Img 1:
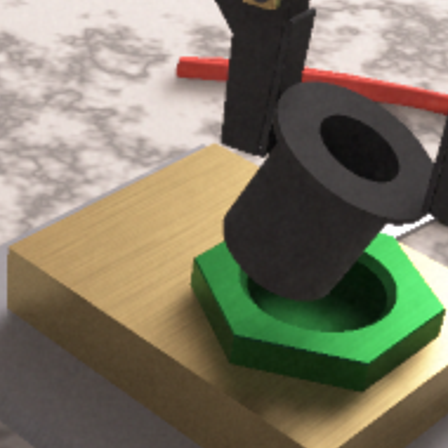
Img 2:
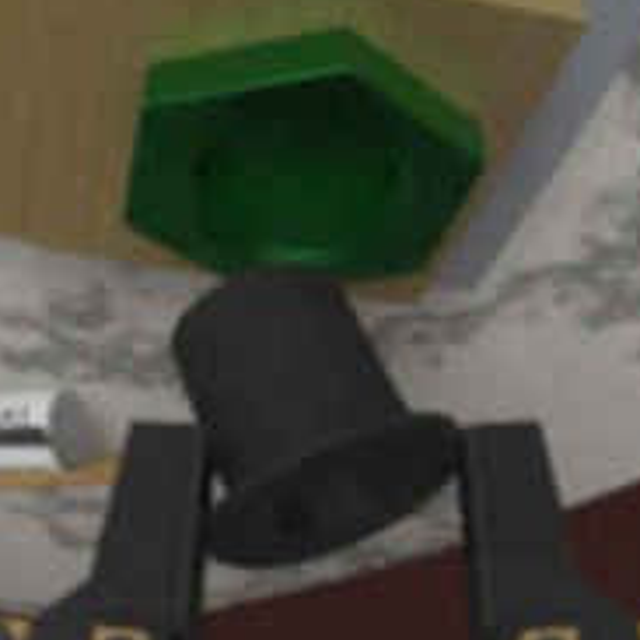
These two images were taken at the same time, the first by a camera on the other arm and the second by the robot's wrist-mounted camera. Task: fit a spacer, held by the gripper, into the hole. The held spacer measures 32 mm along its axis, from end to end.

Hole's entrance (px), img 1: (317, 282)
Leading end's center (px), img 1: (279, 250)
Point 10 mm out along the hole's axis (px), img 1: (324, 246)
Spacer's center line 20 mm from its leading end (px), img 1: (327, 188)
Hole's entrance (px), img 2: (295, 200)
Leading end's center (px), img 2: (257, 323)
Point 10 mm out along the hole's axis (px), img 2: (294, 255)
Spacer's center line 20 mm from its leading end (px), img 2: (307, 430)
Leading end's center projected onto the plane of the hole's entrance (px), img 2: (262, 247)
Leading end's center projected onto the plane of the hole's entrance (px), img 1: (271, 301)
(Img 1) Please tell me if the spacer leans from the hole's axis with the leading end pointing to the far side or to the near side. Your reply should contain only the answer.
Far side
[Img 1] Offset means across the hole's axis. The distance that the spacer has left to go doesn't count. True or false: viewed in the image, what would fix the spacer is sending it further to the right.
True
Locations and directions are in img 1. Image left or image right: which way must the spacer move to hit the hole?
Image right
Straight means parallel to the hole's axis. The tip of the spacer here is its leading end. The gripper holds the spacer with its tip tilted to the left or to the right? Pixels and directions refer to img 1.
The tip is tilted to the left.
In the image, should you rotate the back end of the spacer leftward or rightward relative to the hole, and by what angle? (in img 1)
Leftward, 23°
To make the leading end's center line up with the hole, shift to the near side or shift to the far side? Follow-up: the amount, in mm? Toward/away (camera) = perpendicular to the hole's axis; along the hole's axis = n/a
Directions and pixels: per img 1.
10.2 mm to the far side
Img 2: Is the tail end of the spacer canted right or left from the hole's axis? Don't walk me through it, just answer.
Right
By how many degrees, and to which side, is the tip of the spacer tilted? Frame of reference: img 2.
23° to the left
